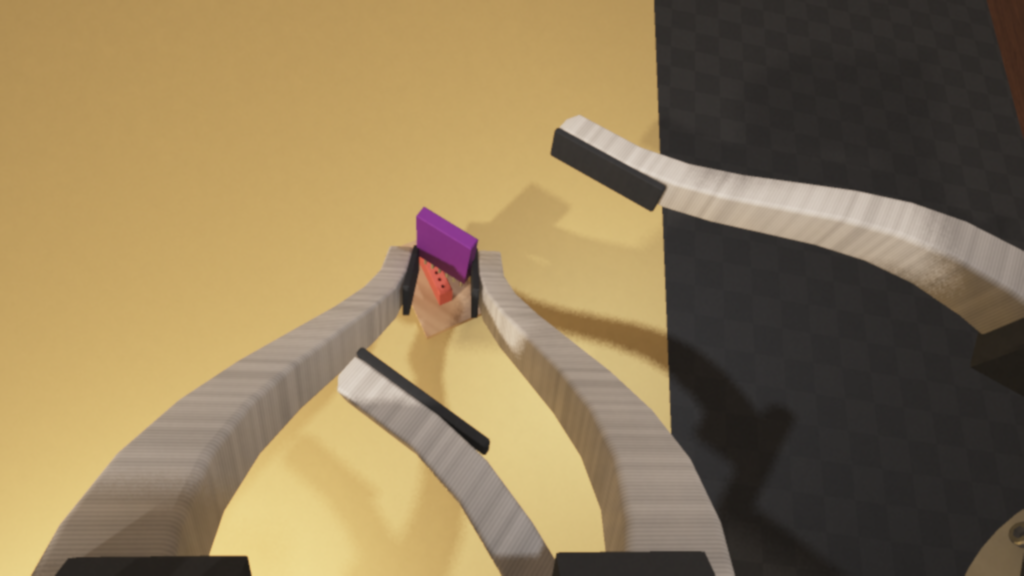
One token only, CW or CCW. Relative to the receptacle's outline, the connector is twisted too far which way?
CCW

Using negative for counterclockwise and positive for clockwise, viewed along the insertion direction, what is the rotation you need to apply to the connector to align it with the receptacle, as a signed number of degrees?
+32.4°

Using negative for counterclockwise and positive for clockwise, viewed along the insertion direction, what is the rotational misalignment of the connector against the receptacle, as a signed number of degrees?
-32.4°

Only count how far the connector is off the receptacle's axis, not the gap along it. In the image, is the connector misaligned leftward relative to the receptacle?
No

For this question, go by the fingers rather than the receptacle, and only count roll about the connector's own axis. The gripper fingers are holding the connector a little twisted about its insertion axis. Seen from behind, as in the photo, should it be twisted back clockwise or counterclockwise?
Counterclockwise

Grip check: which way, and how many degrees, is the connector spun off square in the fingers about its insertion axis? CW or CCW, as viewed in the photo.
CW 30.3°

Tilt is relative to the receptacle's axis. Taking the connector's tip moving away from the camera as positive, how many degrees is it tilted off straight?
-2.1°

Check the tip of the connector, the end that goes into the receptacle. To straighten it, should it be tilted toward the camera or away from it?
Away from it

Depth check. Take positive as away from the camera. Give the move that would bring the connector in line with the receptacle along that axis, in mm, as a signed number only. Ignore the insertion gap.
+5.2

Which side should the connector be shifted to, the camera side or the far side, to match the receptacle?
The far side, 5.2 mm.

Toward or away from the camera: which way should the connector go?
Away from the camera

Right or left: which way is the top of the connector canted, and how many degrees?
Right, 1.9 degrees

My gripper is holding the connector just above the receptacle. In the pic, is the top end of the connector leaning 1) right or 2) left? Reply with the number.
1

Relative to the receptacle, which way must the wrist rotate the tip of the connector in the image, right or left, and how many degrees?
Right, 1.9 degrees
